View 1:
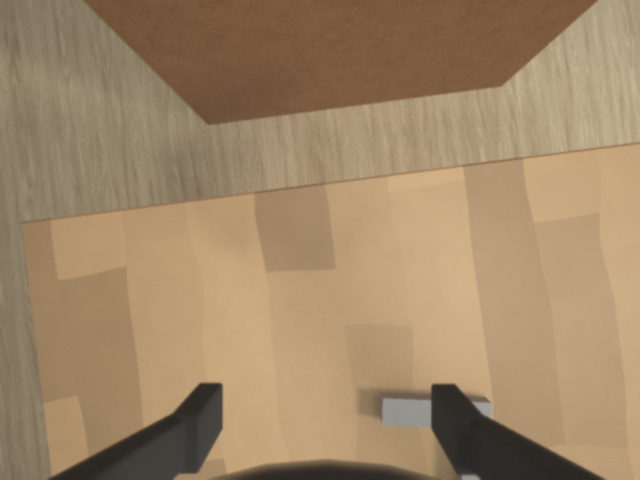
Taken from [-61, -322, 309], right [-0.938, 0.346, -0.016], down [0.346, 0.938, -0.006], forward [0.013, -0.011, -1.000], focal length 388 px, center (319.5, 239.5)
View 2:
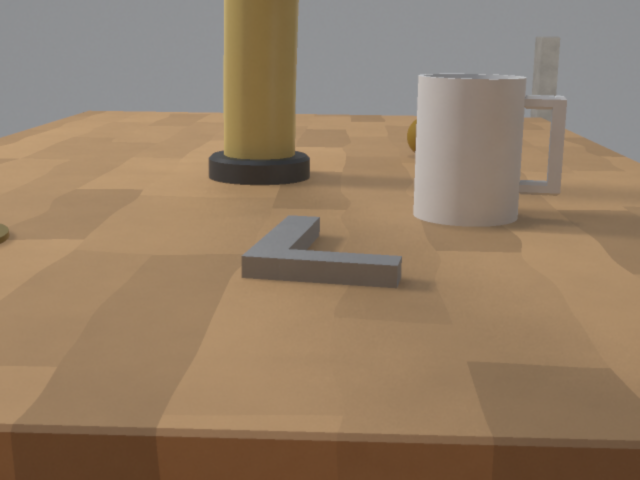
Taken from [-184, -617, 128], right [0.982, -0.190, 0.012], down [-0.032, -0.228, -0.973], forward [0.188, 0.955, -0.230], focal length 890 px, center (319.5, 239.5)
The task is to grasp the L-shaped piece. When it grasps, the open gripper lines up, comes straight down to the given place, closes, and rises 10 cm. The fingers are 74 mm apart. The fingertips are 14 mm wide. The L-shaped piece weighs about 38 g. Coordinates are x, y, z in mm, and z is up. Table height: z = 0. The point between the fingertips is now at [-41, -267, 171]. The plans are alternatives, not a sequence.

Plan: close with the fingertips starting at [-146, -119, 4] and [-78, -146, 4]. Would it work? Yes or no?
Yes

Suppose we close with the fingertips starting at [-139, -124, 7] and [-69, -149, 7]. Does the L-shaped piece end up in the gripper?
Yes

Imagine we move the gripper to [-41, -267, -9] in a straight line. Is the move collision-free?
No.

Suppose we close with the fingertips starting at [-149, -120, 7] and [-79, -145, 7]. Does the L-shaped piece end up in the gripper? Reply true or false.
true

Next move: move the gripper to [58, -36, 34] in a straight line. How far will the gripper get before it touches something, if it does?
About 246 mm

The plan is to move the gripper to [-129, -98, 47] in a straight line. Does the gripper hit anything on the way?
No.

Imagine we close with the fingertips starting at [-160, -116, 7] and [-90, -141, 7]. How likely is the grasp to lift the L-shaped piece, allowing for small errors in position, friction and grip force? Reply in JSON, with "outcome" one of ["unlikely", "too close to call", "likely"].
{"outcome": "likely"}

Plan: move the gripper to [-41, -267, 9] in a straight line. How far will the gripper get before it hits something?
All the way

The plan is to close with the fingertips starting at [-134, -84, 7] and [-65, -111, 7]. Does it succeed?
Yes

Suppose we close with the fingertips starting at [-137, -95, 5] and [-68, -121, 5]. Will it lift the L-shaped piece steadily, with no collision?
Yes
